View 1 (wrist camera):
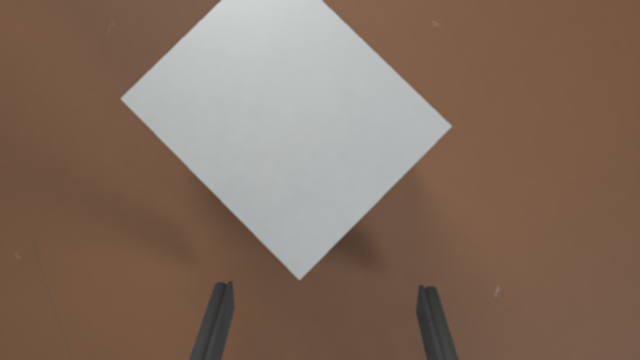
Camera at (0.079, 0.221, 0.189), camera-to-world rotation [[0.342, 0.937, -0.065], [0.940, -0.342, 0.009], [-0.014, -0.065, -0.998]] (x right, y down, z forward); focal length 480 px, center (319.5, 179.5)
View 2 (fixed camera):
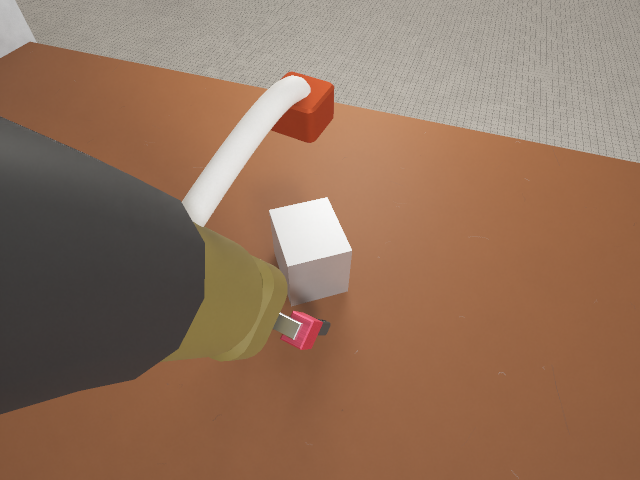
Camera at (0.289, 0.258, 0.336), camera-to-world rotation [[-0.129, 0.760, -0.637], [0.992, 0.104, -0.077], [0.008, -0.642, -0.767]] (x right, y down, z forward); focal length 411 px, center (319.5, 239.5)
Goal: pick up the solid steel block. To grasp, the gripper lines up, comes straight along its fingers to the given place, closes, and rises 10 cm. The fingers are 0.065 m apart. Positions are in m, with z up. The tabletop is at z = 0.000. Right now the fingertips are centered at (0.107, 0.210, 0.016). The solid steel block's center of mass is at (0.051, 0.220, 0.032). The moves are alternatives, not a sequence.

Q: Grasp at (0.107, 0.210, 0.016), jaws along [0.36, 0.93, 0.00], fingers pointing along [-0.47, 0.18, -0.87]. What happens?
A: The fingers miss it, and close on air.

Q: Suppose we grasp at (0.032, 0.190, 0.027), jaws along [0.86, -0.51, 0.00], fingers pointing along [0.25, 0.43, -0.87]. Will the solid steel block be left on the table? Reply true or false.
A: true

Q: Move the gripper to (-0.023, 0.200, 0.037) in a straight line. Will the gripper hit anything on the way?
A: Yes

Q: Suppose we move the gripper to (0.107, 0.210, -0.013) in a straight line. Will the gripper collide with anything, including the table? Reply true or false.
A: true

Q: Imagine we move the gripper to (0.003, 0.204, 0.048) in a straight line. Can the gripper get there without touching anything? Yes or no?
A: No
